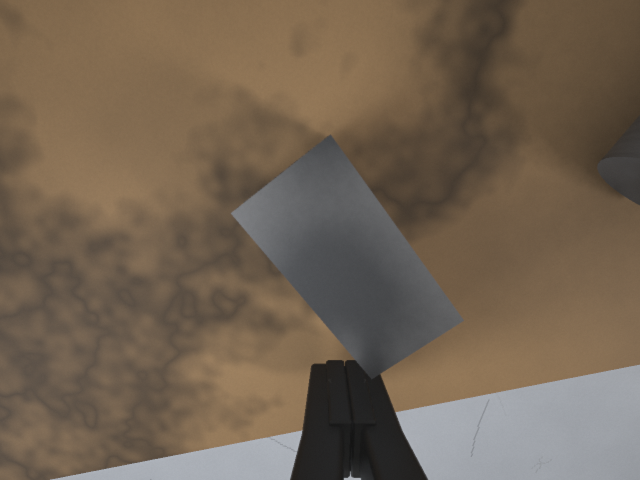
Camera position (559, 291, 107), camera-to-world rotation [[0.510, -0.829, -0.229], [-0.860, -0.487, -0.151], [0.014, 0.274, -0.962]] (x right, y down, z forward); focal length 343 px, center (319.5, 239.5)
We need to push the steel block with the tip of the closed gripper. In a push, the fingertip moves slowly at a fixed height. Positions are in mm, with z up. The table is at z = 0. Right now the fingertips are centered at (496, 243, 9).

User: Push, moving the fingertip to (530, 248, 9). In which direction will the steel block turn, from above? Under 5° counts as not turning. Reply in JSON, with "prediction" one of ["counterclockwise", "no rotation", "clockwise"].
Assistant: {"prediction": "counterclockwise"}

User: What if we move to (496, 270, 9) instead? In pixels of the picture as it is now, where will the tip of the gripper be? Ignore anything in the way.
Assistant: (273, 348)

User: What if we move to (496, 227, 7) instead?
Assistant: (380, 398)

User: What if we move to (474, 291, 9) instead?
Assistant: (184, 371)
